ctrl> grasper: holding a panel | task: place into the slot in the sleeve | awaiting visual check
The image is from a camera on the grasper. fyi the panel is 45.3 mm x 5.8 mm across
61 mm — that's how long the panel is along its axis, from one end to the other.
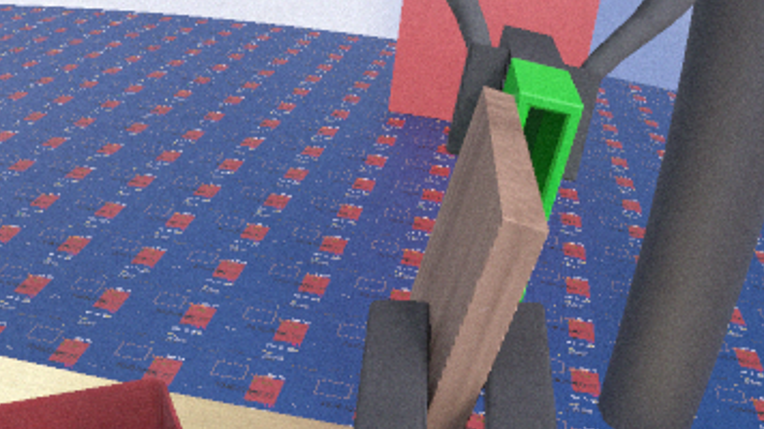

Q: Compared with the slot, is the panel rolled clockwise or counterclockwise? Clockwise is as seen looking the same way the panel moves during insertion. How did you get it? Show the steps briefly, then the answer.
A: Across its leading end, its midline runs from (445, 193) to (473, 202)
Matched to the slot, that would run from (444, 194) to (473, 200)
So it's rolled about 5° clockwise
Answer: Clockwise
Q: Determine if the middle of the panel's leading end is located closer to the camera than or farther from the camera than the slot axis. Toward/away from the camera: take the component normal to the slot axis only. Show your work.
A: Leading end at (459, 197), slot at (516, 220)
Gap along the axis ≈ 1.8 mm
Pushed straight in, it lands at (459, 194)
Its miss has a component of 30.1 px closer to the camera
Scale that way ≈ 4.59 px/mm
Offset = 30.1 / 4.59 = 6.6 mm
Answer: Closer
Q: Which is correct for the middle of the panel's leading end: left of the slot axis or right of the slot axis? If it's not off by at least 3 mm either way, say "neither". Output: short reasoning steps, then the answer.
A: Leading end at (459, 197), slot at (516, 220)
Gap along the axis ≈ 1.8 mm
Pushed straight in, it lands at (459, 194)
Its miss has a component of 54.9 px left
Scale that way ≈ 5.08 px/mm
Offset = 54.9 / 5.08 = 10.8 mm
Answer: Left
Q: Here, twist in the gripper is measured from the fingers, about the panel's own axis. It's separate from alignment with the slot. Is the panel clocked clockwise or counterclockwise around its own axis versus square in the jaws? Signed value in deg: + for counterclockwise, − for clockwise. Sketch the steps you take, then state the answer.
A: Across its leading end, its midline runs from (445, 193) to (473, 202)
Square in the fingers, that would run from (444, 197) to (474, 198)
So it's rolled about 18° clockwise
Answer: -18
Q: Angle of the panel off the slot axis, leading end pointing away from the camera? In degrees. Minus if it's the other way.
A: 2
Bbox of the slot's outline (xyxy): [470, 107, 566, 319]
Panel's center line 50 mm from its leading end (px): (462, 334)
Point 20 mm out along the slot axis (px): (522, 269)
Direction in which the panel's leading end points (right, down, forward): [-0.02, -0.52, 0.85]
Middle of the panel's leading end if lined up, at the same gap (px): (516, 224)
